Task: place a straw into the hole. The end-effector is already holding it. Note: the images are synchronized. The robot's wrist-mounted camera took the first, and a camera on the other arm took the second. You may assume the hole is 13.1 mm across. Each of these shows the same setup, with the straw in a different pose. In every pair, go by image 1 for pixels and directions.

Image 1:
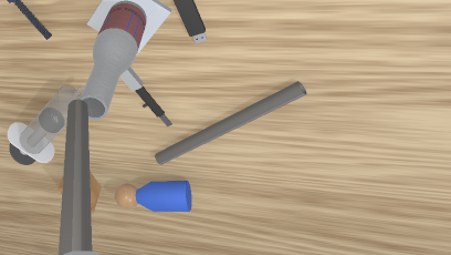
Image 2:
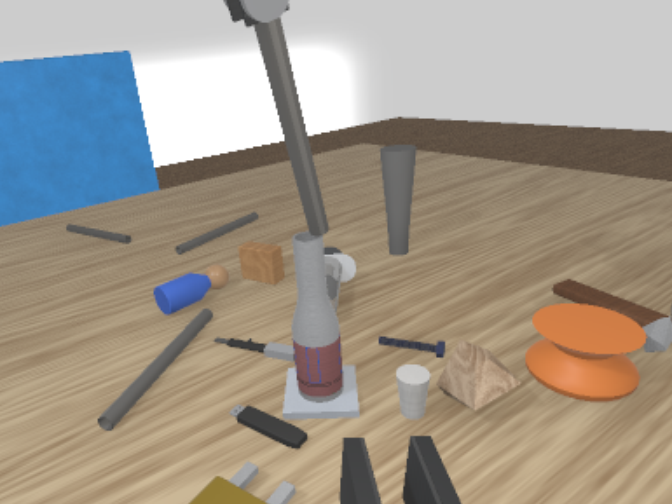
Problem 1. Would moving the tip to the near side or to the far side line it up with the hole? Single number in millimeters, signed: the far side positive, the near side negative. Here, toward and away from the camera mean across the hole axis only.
-2.3
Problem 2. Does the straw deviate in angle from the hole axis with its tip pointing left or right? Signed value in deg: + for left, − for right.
10
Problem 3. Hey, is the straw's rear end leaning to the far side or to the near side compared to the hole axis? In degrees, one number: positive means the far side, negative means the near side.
-18
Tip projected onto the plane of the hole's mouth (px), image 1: (78, 105)

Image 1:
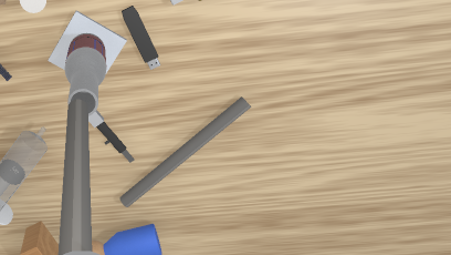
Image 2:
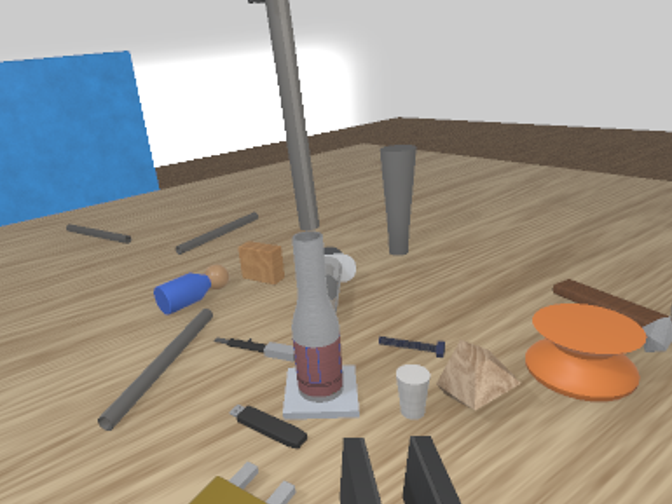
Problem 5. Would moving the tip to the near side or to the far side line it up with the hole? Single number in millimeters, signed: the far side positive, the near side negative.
-1.3
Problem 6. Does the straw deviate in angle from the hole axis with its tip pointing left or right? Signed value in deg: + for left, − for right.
2
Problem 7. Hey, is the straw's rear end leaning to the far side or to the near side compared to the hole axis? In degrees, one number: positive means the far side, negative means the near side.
3
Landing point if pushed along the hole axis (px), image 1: (78, 105)

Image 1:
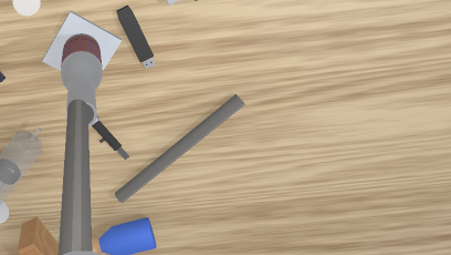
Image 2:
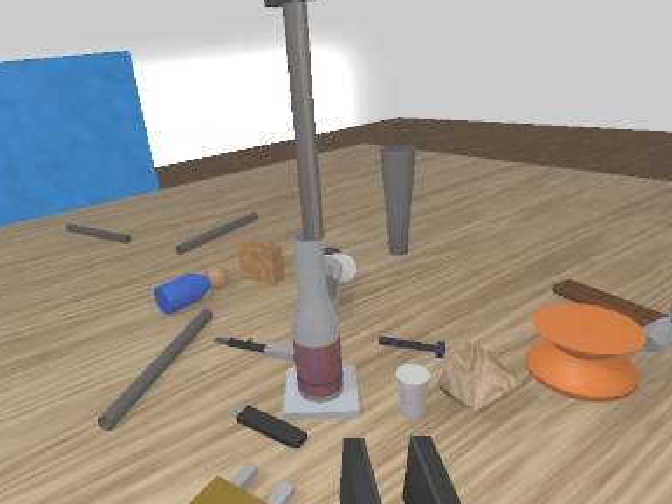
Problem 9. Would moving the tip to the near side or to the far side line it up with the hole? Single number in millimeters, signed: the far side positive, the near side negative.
3.6
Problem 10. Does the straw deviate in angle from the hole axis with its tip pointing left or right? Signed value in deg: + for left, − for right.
0
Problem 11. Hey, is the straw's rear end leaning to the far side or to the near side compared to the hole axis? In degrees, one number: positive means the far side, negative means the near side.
0
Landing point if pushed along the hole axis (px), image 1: (77, 108)
